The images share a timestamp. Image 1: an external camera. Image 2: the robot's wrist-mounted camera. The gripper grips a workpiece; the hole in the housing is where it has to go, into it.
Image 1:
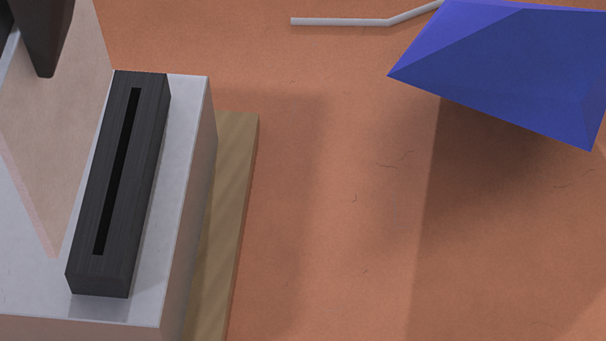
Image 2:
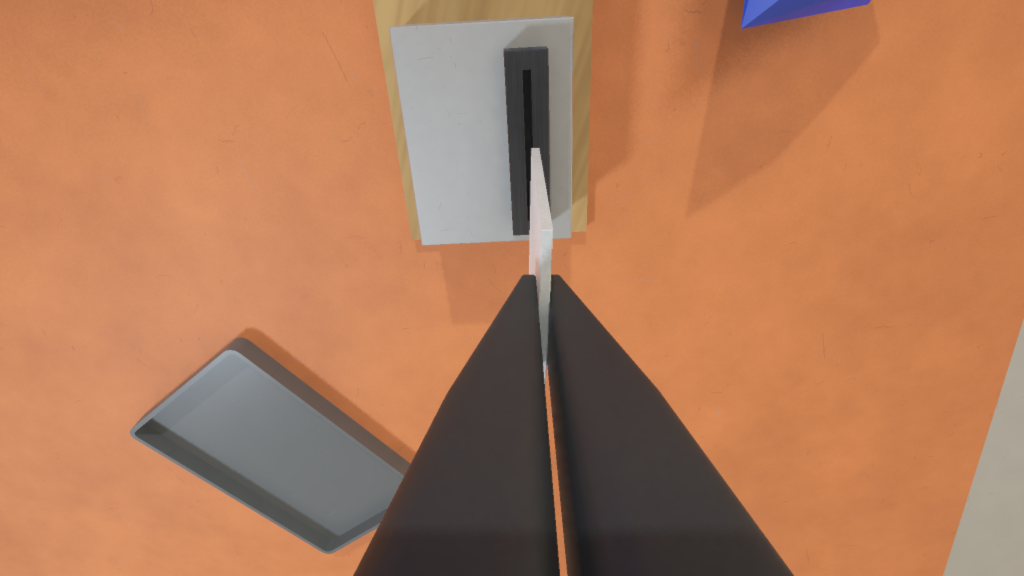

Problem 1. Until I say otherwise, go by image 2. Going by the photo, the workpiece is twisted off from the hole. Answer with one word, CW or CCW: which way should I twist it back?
CCW
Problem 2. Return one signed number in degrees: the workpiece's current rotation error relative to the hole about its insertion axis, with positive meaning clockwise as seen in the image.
3
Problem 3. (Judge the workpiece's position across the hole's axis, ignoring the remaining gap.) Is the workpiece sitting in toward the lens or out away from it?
out
